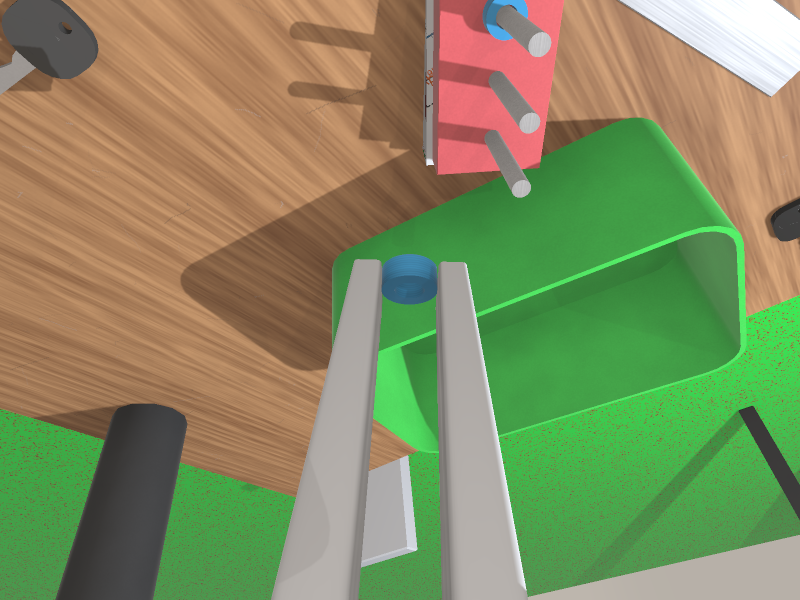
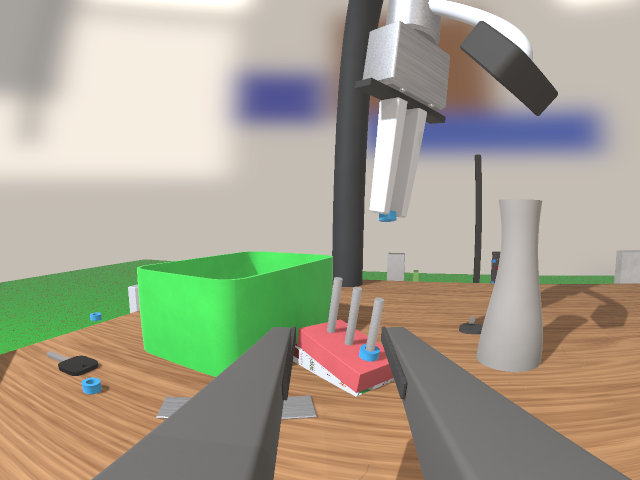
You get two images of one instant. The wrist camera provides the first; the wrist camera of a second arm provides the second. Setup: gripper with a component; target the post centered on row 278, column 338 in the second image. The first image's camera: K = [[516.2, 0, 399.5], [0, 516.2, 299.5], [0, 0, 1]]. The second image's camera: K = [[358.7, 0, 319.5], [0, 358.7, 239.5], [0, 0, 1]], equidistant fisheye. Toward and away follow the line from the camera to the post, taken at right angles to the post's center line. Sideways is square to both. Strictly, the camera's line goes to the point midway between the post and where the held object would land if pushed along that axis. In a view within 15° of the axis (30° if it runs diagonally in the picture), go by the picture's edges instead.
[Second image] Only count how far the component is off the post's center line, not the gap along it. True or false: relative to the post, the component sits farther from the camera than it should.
True
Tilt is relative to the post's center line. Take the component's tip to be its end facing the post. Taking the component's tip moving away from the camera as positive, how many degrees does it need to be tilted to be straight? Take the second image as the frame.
19°
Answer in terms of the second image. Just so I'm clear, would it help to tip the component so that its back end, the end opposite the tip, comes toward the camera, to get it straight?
Yes
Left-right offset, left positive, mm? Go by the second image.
-29.8 mm
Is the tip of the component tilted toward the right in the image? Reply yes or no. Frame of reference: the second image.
yes
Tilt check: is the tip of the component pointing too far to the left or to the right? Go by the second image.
right
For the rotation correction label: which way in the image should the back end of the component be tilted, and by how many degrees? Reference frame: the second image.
Right, 11°
